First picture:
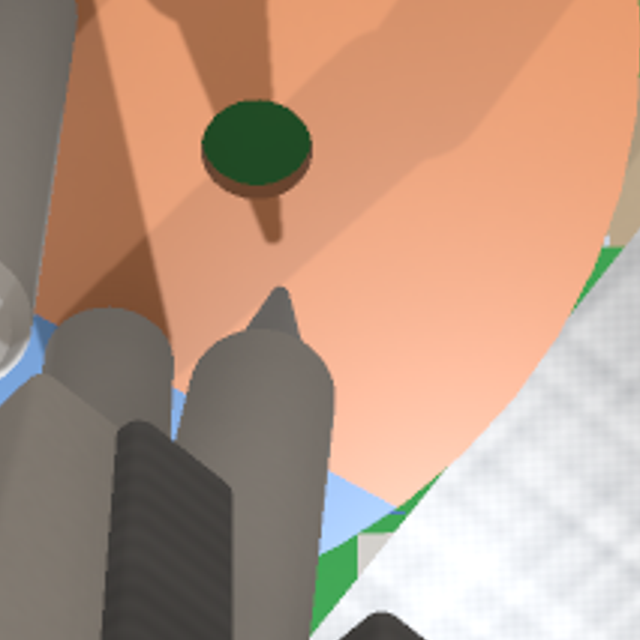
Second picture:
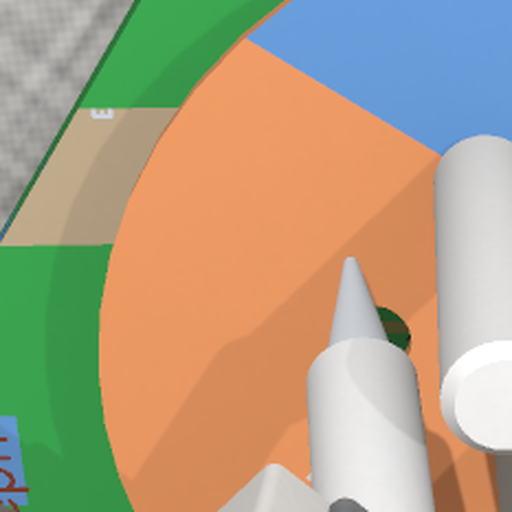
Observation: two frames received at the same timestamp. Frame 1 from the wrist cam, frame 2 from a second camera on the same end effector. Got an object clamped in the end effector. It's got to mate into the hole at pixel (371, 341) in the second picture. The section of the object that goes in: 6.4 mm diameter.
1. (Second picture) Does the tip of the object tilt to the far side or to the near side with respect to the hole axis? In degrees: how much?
8 degrees to the near side
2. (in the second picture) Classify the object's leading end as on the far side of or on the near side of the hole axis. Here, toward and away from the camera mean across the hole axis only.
Near side
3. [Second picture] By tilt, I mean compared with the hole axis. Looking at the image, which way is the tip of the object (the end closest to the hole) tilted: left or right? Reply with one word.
left
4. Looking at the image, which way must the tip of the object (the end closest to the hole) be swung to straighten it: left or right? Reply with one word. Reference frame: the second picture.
right
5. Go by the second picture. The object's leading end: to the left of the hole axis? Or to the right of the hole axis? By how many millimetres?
2.2 mm left
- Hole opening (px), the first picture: (256, 150)
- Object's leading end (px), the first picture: (280, 294)
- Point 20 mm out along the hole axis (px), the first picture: (257, 293)
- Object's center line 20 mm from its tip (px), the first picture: (259, 409)
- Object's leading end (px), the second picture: (350, 262)
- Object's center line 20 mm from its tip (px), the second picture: (363, 396)
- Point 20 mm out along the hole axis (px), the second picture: (366, 449)
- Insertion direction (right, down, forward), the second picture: [-0.03, -0.48, 0.88]
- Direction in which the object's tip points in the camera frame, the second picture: [-0.10, -0.61, 0.79]
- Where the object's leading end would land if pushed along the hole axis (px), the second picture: (351, 248)
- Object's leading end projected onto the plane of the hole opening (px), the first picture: (279, 272)
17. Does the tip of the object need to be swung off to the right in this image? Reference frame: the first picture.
No.
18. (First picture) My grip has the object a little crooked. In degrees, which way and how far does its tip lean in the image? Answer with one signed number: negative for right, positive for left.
-4°
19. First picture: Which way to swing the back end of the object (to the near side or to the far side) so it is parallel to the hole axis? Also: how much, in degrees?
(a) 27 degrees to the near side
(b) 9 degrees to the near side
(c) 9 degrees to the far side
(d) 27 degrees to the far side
c
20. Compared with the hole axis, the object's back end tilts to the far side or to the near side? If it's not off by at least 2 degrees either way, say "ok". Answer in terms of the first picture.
Near side
